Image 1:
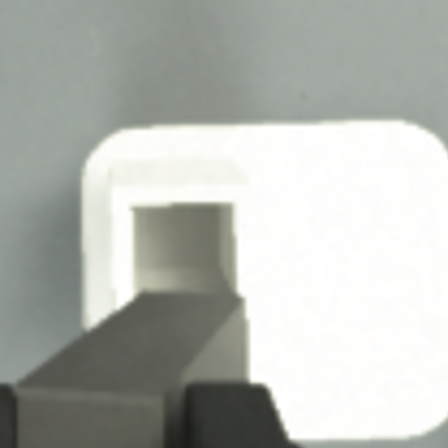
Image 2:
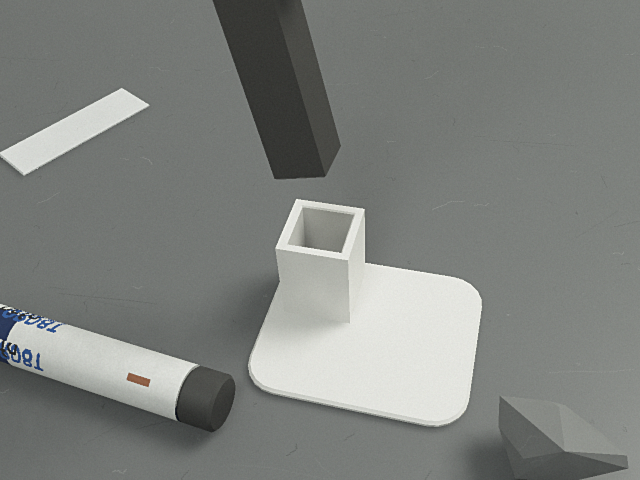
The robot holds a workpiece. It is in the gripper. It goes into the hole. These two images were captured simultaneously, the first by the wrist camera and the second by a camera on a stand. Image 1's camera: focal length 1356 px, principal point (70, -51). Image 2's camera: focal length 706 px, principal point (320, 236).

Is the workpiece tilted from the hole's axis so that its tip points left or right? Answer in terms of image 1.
Right
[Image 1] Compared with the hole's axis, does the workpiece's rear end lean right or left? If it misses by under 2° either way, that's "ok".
Left
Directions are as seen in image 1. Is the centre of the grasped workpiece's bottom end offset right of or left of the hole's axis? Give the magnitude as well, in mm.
0.3 mm left
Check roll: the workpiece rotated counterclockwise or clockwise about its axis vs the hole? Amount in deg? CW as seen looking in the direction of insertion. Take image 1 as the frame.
1.1° clockwise
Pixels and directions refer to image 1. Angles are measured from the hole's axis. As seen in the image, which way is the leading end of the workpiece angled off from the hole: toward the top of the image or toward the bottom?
bottom
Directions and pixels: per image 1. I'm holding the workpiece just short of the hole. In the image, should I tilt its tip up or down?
Up
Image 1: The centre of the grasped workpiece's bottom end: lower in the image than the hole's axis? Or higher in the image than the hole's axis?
Lower
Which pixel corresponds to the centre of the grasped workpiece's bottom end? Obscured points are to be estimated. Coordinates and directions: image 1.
(196, 345)
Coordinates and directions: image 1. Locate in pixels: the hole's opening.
(184, 256)
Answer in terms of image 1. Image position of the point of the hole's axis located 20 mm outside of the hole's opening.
(192, 284)
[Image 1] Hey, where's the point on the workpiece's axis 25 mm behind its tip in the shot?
(165, 381)
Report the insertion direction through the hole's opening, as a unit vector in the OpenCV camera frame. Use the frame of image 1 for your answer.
[0.02, 0.00, 1.00]
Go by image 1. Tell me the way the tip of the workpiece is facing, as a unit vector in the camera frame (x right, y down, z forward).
[0.26, 0.09, 0.96]
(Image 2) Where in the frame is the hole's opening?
(321, 228)
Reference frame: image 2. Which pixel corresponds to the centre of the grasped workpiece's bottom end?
(308, 164)
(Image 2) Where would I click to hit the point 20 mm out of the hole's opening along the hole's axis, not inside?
(317, 183)
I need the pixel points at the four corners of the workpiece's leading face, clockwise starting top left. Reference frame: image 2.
(294, 153), (338, 150), (324, 177), (278, 179)
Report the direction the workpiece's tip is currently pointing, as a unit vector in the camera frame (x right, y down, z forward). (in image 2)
[0.25, 0.78, 0.57]
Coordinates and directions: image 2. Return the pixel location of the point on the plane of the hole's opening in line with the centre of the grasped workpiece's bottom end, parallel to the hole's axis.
(314, 241)
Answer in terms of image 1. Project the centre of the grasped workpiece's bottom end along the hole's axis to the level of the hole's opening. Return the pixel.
(182, 291)
